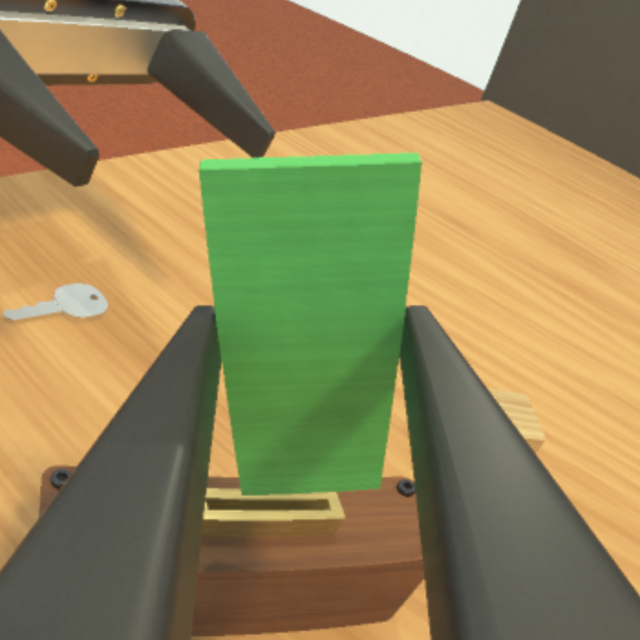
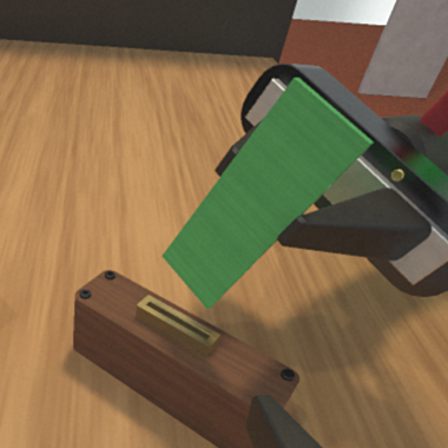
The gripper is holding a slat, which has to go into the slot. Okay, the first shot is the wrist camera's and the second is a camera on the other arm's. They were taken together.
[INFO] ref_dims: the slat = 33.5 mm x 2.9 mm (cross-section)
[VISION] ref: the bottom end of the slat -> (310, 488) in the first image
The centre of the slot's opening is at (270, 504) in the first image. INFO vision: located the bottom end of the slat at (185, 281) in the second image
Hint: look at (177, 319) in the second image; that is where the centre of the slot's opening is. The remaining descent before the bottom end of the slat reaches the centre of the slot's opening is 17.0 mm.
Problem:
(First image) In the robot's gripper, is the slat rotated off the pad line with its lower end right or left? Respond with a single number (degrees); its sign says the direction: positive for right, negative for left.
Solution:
0

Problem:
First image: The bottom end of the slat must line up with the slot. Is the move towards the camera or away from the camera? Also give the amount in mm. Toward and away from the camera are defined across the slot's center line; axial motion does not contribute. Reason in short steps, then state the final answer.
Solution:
The first image: lower end at (310, 488), slot at (270, 504)
The second image: lower end at (185, 281), slot at (177, 319)
Let g be the gap along the axis, d the offset away from the first image's camera, and s the offset to the right in the first image
s ≈ 7.4 mm
In the first image it looks 7.7 mm out along the axis: 0.66 g + 0.75 d - 0.02 s = 7.7
In the second image it looks 18.2 mm out along the axis: 0.73 g - 0.39 d + 0.57 s = 18.2
Solving: g = 16.8 mm, d = -4.3 mm
Answer: Away, 4.3 mm

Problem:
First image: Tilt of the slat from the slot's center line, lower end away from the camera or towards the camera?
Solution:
Away

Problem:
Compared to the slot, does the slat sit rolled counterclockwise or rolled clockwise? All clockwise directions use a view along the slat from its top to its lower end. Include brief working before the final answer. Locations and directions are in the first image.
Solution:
Across its lower end, its midline runs from (241, 491) to (379, 484)
Matched to the slot, that would run from (242, 501) to (376, 474)
So it's rolled about 10° clockwise
Answer: Clockwise

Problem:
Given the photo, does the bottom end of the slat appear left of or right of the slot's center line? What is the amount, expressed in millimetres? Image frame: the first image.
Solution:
Right, 7.4 mm

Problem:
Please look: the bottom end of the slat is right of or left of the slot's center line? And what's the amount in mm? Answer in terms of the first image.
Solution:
Right, 7.4 mm

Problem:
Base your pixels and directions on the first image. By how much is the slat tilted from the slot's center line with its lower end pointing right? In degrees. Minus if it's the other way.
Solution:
14

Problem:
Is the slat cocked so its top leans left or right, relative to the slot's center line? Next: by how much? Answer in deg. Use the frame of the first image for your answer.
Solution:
Left, 14°

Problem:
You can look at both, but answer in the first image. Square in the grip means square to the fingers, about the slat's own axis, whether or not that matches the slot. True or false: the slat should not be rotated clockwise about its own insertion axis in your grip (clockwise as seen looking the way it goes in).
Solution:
False

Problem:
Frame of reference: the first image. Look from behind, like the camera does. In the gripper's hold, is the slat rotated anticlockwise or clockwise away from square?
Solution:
It's rotated anticlockwise by 4 degrees.
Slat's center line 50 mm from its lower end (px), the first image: (310, 355)
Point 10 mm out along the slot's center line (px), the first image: (281, 482)
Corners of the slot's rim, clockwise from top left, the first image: (206, 498), (327, 498), (331, 508), (208, 509)
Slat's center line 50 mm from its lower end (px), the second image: (250, 205)
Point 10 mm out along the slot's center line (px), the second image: (181, 304)
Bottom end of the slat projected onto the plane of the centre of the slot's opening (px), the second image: (179, 307)
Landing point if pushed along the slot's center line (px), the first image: (290, 527)
